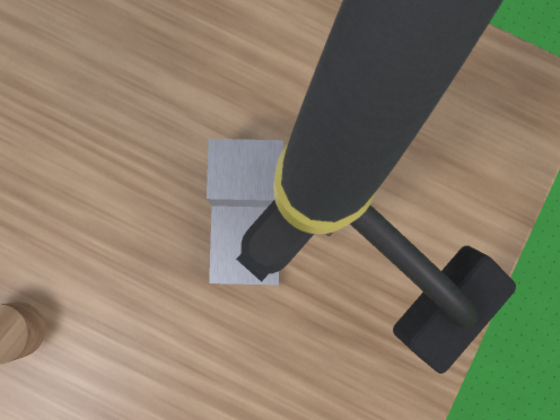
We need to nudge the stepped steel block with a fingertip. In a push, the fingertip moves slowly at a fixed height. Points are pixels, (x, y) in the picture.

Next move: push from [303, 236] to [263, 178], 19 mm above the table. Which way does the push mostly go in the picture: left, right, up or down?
up

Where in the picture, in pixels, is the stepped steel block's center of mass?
[246, 191]

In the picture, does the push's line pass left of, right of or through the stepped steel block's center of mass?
Right of it

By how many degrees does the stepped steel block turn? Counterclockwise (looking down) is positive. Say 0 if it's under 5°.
38
